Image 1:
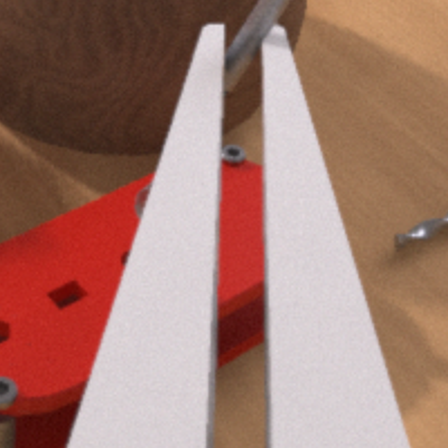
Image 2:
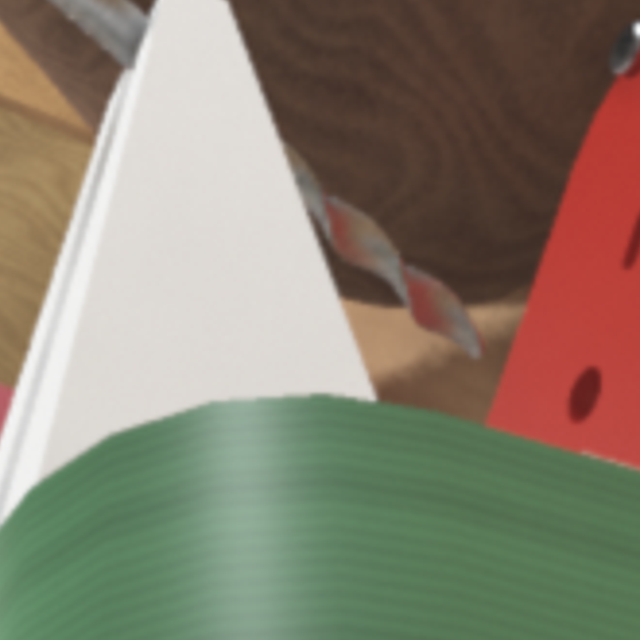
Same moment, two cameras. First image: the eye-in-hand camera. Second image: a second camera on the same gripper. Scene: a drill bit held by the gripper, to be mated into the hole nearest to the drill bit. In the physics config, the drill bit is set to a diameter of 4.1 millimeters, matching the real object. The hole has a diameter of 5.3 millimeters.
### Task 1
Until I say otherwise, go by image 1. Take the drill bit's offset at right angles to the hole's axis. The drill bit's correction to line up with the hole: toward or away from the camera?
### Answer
Toward
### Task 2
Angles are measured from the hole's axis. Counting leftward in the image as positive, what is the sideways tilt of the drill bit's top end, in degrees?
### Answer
-20.3°
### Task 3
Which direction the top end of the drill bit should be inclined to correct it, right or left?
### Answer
It should be inclined to the left.
